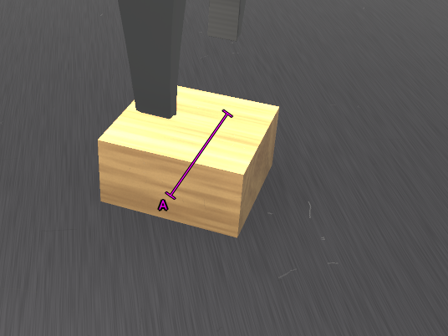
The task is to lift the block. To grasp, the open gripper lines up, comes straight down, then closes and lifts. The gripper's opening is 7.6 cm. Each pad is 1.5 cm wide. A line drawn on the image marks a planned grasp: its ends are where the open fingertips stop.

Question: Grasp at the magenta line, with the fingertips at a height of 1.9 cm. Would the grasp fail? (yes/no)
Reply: no
